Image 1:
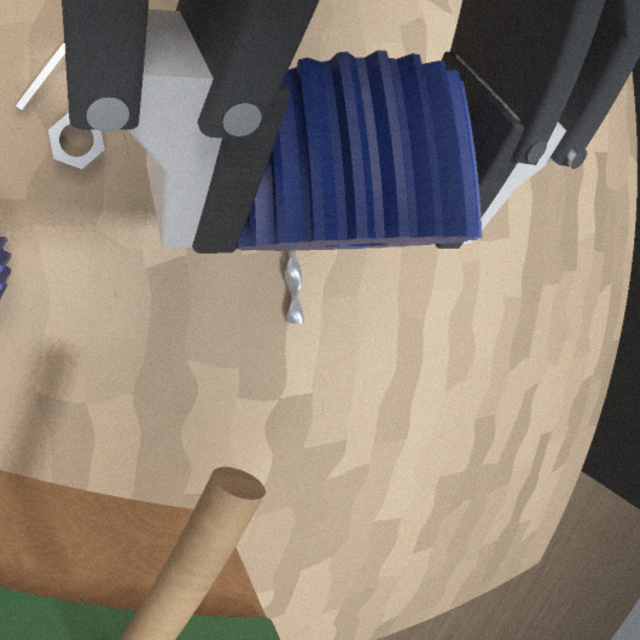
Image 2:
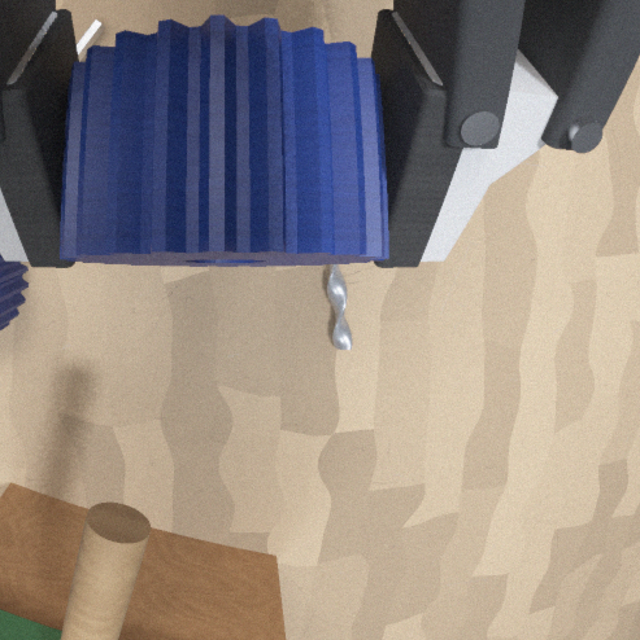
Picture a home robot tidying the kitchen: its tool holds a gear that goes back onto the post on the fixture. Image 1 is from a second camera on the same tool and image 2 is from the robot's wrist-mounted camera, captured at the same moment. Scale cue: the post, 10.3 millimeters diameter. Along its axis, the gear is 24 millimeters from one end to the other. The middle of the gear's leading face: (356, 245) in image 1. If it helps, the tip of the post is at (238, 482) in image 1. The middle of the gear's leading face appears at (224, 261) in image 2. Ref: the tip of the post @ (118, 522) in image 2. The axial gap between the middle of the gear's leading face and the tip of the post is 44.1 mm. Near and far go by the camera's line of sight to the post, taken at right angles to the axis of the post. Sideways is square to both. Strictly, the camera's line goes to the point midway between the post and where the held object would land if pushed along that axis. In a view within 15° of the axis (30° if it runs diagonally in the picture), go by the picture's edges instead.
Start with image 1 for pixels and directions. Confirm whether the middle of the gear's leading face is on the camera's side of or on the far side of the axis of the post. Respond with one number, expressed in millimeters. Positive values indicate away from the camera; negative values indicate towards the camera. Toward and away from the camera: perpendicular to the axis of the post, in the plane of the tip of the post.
2.5
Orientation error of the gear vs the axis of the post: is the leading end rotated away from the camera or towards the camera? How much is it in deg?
0.6° towards
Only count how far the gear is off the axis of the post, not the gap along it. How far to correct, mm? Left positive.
3.6 mm
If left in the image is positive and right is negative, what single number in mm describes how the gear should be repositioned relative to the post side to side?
+3.6 mm
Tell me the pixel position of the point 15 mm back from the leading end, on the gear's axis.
(350, 152)
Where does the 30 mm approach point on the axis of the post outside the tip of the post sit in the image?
(307, 323)
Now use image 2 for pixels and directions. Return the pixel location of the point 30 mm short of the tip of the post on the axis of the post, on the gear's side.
(164, 351)
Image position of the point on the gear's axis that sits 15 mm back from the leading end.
(224, 149)
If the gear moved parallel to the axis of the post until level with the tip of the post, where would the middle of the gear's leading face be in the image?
(146, 529)
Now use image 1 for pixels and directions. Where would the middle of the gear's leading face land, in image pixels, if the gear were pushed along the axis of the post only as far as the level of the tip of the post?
(260, 485)
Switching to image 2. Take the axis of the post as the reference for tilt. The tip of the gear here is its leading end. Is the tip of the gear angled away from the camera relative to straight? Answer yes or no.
no
